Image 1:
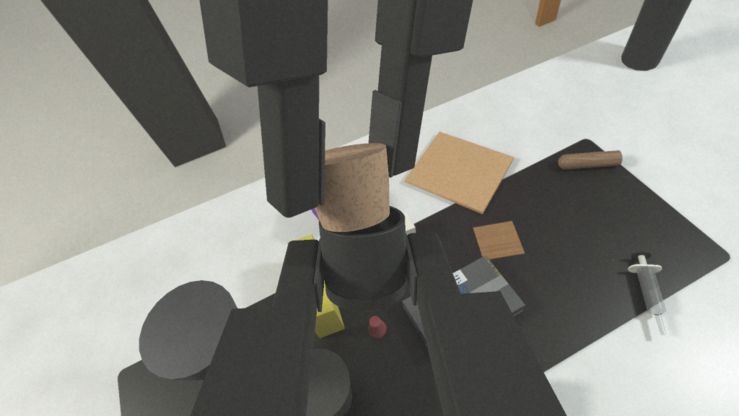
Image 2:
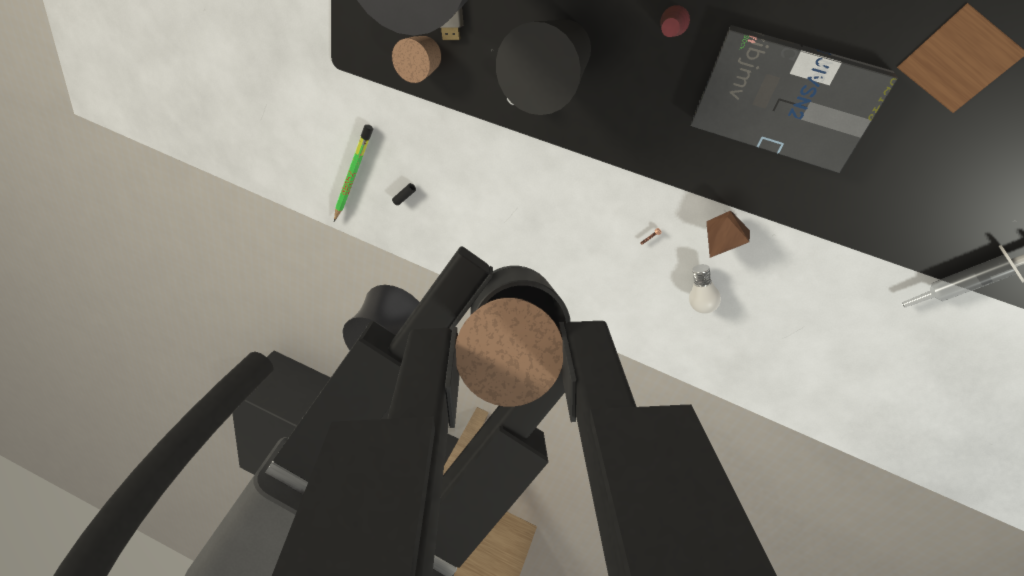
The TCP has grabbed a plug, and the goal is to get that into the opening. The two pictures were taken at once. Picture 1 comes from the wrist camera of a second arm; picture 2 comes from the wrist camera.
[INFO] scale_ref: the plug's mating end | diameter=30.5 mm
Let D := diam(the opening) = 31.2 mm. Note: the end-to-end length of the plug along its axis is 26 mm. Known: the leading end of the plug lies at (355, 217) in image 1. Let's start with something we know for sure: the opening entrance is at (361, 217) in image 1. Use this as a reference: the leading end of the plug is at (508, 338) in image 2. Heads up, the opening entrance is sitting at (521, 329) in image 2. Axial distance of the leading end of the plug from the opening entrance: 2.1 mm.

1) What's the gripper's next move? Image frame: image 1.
Tilt the plug's tail end 7° to the right and 3° toward the viewer, pivoting on its leading end. Shift the plug 2.4 mm to the right and 4.7 mm away from the viewer. Then push it straight in.
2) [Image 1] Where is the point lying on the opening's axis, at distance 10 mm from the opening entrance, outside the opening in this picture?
(360, 194)
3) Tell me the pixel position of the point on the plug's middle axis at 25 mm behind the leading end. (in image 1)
(343, 155)
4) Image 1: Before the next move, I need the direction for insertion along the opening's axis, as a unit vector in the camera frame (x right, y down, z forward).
[0.05, 0.93, 0.36]
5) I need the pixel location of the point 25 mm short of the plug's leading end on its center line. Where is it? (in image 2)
(509, 352)
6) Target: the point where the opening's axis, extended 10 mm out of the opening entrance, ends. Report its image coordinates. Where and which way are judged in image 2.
(524, 337)
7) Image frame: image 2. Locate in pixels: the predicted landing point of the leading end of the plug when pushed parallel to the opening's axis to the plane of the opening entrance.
(508, 336)
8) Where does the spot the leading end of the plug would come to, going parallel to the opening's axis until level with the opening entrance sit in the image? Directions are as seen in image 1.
(356, 222)
